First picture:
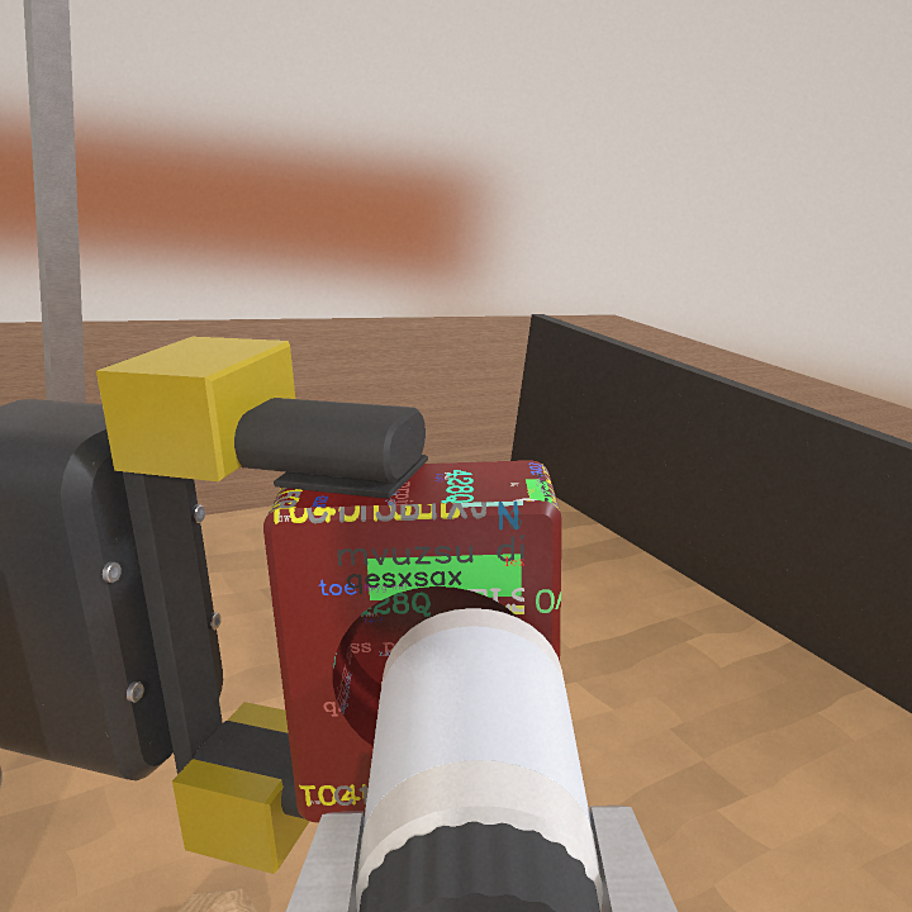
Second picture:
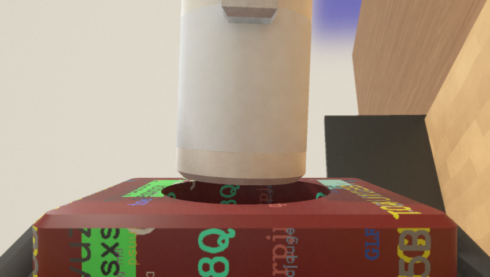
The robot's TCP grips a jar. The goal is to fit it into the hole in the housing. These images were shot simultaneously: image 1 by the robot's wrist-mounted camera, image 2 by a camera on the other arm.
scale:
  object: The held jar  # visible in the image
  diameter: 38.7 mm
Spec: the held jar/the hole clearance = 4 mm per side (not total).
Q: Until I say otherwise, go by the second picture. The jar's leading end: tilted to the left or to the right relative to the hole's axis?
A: Left
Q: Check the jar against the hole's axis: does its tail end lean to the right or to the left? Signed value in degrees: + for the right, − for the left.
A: +2
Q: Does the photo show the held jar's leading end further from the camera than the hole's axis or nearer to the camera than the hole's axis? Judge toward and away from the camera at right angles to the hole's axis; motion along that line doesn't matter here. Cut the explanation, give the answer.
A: Further
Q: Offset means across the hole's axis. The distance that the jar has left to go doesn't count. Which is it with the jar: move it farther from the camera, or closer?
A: Move it closer to the camera, 7.5 mm.
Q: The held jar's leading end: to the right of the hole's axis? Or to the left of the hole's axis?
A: Left
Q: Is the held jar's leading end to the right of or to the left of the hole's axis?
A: Left
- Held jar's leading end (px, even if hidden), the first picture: (472, 679)
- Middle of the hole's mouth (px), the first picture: (438, 680)
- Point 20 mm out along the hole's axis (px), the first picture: (437, 740)
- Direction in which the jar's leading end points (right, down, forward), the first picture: [0.00, -0.38, 0.92]
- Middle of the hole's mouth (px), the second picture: (245, 188)
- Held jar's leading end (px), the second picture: (240, 176)
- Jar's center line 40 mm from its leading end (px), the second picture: (245, 44)
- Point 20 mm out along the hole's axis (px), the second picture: (245, 117)
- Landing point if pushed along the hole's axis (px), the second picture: (240, 184)
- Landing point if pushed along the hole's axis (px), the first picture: (472, 672)
